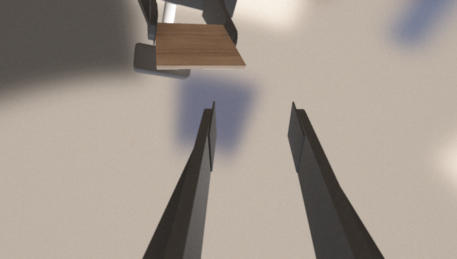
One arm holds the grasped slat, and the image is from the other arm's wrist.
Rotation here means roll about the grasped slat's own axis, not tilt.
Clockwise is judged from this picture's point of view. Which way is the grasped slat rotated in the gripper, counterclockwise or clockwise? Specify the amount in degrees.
counterclockwise, 11 deg
